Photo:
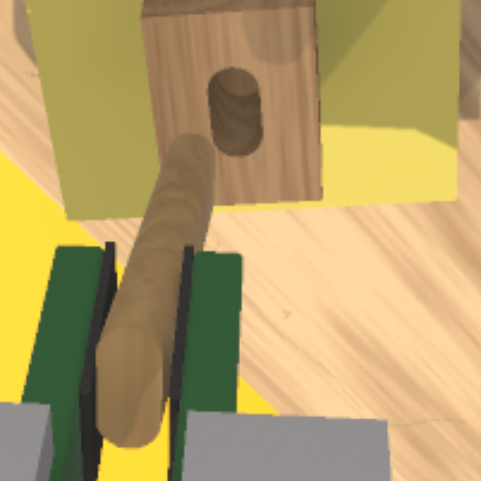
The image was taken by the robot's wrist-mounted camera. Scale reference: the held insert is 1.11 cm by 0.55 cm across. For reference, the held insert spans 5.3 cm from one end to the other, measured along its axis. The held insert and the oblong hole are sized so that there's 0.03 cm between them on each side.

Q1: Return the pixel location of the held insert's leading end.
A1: [190, 180]

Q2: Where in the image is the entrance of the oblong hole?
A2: [235, 113]

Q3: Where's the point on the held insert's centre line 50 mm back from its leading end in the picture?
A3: [133, 373]

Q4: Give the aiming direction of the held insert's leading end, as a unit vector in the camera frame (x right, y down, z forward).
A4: [0.07, -0.48, 0.87]

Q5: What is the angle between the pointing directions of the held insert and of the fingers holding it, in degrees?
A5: 12°

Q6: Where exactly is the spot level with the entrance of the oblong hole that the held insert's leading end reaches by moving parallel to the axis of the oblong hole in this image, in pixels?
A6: [194, 143]

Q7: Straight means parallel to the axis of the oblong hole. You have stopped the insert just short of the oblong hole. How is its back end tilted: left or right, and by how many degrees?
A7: Left, 3°

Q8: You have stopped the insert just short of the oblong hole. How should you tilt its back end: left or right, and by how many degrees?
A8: Right, 3°

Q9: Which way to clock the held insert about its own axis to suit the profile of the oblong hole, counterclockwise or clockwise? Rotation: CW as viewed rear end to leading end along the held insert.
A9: Counterclockwise

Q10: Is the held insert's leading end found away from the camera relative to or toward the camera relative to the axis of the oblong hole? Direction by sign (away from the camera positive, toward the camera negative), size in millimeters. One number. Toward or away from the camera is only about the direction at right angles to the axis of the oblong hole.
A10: +4

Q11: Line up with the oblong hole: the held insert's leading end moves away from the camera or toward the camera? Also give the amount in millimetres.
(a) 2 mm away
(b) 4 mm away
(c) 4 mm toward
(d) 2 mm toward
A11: c

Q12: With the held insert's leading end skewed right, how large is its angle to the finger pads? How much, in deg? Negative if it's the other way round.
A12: +3

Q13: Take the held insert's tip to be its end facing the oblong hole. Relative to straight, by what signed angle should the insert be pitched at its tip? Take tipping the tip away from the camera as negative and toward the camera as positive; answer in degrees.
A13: +12°

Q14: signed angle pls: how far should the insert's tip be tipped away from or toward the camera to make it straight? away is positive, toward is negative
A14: -12°
